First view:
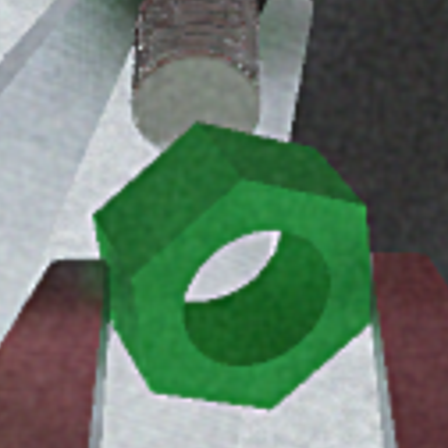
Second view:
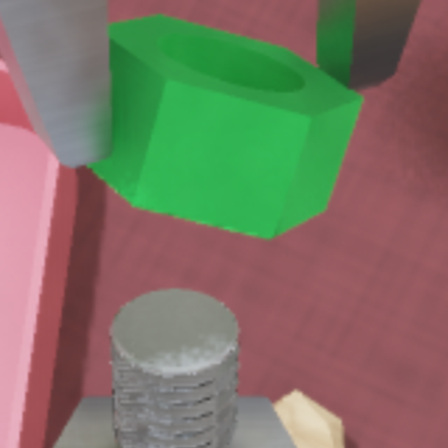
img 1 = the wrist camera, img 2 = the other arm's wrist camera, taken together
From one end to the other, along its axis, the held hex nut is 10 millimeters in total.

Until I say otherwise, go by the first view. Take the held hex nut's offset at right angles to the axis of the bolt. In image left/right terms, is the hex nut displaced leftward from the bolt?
No
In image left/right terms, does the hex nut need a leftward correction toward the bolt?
Yes
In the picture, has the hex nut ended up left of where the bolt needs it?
No
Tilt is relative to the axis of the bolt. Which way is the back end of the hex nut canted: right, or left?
It's canted right.
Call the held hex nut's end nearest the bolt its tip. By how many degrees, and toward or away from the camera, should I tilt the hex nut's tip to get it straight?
8 degrees, toward the camera.
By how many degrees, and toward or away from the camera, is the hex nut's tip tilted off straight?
8 degrees, away from the camera.
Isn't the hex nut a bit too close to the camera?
No
